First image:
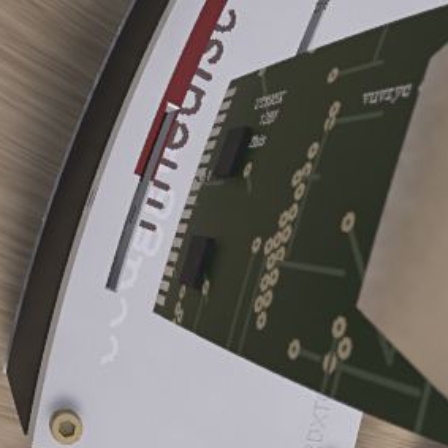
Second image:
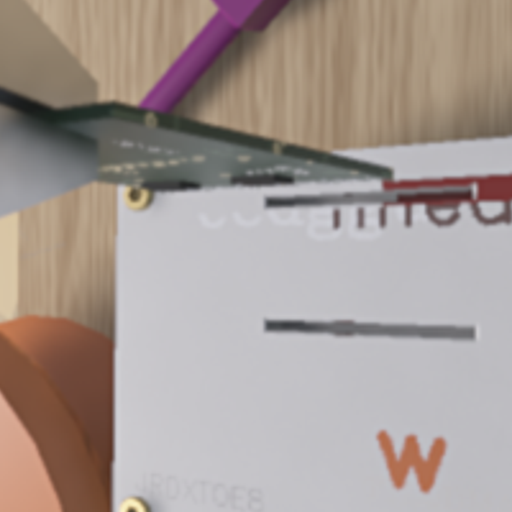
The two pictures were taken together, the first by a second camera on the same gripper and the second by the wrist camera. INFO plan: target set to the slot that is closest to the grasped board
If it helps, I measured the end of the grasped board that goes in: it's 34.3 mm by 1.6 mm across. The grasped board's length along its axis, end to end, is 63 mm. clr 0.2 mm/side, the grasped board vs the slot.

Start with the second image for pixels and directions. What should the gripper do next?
It's lined up and straight, so slide it straight in.
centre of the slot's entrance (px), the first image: [139, 195]
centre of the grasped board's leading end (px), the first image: [193, 194]
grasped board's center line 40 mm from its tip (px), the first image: [350, 190]
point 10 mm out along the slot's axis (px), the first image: [154, 195]
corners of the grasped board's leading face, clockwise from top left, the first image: [230, 80], [239, 85], [162, 314], [152, 311]
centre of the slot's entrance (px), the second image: [362, 197]
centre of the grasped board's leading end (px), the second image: [274, 181]
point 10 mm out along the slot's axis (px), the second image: [335, 192]
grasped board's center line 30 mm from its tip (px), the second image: [156, 160]
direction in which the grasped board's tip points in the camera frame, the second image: [0.67, 0.07, 0.74]
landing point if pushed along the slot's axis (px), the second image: [362, 198]
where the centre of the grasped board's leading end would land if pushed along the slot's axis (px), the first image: [140, 195]
